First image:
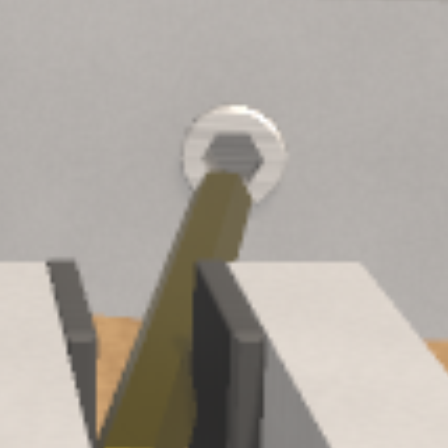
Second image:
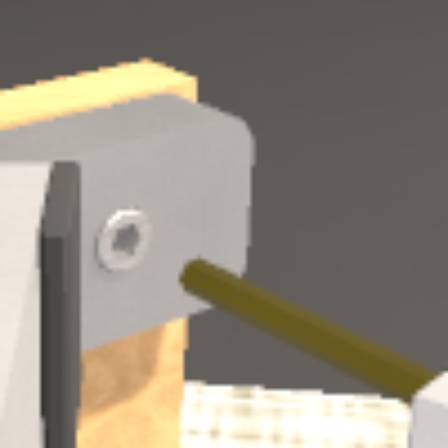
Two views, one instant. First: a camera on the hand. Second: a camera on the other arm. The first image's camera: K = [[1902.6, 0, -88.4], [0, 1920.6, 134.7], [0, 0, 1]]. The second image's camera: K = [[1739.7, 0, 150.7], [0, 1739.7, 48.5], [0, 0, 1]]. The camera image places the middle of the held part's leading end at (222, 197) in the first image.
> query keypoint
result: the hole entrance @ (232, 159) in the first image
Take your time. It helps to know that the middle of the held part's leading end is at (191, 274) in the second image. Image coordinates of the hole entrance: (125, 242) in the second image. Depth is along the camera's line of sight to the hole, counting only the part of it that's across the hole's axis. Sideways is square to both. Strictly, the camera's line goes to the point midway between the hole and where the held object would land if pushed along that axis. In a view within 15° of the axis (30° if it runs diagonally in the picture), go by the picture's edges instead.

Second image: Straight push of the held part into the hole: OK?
Yes. It's lined up and straight, so slide it straight in.
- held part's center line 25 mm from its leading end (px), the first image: (200, 264)
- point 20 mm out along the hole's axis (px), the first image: (217, 203)
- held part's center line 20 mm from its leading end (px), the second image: (274, 315)
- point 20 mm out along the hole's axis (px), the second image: (202, 280)
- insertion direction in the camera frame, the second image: [-0.65, -0.24, 0.72]
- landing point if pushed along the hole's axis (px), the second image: (126, 241)
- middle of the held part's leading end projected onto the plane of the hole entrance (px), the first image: (234, 159)
